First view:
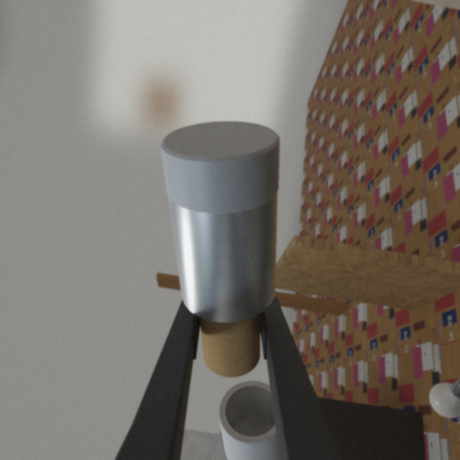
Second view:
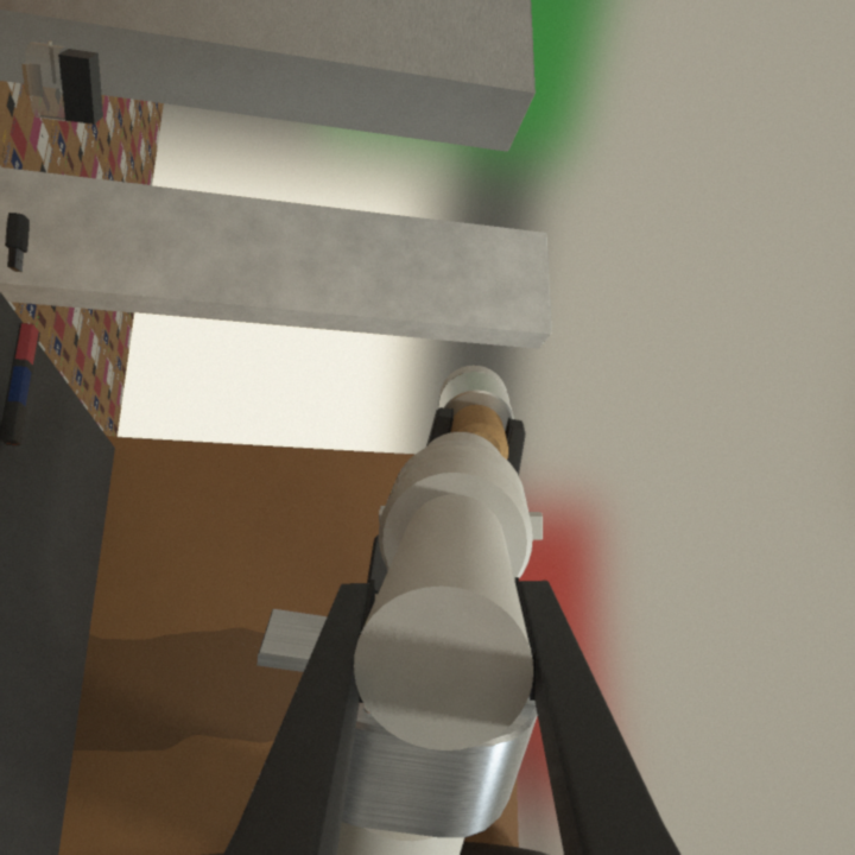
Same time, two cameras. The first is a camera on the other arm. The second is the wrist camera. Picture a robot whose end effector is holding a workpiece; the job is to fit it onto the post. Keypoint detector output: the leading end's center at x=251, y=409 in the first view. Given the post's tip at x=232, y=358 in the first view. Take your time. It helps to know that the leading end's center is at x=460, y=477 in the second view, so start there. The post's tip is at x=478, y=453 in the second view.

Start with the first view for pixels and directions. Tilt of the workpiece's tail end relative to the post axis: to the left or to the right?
right
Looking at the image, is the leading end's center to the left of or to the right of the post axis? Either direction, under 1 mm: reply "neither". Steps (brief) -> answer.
Leading end at x=251, y=409, post at x=232, y=358
Gap along the axis ≈ 25.8 mm
Pushed straight on, it lands at x=250, y=354
Its miss has a component of 18.8 px to the right
Scale that way ≈ 3.49 px/mm
Offset = 18.8 / 3.49 = 5.4 mm
Final answer: right
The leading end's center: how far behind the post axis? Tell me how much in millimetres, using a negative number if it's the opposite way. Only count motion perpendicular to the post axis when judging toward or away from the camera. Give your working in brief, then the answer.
The first view: leading end at x=251, y=409, post at x=232, y=358
The second view: leading end at x=460, y=477, post at x=478, y=453
Let g be the gap along the axis, d the offset away from the first view's camera, and s the offset to the right in the first view
s ≈ 5.4 mm
In the first view it looks 15.9 mm out along the axis: 0.66 g - 0.75 d + 0.03 s = 15.9
In the second view it looks 5.0 mm out along the axis: 0.3 g - 0.92 d - 0.27 s = 5.0
Solving: g = 25.2 mm, d = 1.2 mm
Final answer: 1.2
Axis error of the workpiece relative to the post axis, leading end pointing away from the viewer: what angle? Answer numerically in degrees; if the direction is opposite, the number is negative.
-4
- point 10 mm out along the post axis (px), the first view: x=233, y=381
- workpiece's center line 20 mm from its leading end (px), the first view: x=254, y=441
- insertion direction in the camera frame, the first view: [-0.04, -0.86, -0.52]
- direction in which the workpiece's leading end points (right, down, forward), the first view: [-0.08, -0.82, -0.57]
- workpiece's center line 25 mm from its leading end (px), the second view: x=457, y=510
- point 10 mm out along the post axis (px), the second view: x=480, y=465
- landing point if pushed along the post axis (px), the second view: x=459, y=445
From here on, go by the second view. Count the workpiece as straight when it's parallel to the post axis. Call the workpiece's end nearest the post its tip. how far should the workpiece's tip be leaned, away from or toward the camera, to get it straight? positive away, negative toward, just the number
-4°
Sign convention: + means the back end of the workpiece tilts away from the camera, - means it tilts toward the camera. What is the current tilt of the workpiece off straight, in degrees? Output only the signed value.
-4
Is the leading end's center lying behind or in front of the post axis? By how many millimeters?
in front, 2.7 mm
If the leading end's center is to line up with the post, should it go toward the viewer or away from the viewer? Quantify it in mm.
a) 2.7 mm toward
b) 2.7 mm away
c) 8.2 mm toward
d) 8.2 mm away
b
